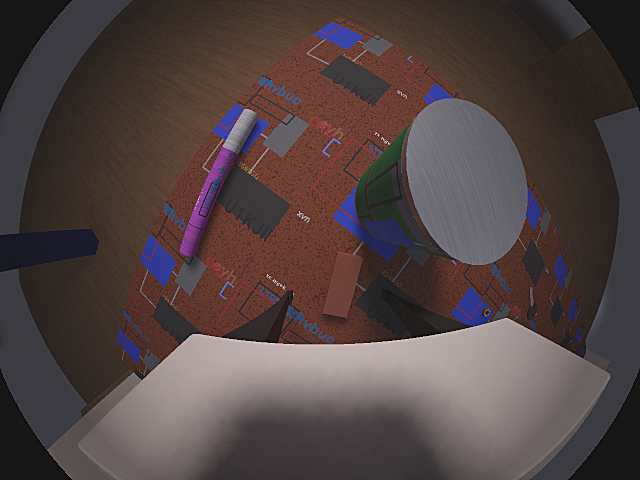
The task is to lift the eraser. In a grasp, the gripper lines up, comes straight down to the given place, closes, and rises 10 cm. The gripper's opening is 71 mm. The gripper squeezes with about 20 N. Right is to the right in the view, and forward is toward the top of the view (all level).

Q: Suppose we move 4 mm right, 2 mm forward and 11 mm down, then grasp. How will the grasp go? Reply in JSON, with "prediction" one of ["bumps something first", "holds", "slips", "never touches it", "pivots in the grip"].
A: {"prediction": "holds"}

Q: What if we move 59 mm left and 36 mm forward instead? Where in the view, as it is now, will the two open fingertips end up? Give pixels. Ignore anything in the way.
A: (220, 248) and (307, 249)
